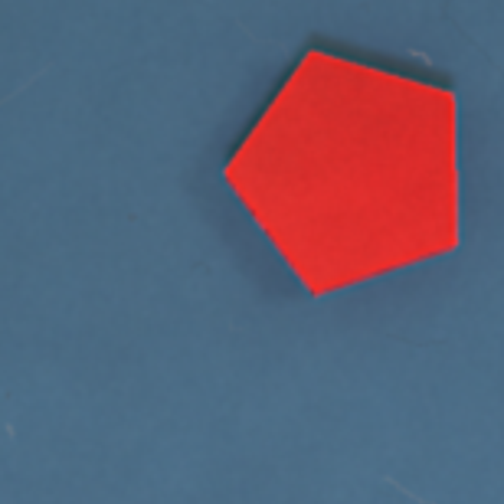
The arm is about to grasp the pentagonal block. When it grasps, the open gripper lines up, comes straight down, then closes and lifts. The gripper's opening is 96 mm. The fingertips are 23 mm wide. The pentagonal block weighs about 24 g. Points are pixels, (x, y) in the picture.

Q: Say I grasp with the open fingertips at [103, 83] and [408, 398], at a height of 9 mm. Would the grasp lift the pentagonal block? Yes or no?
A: Yes
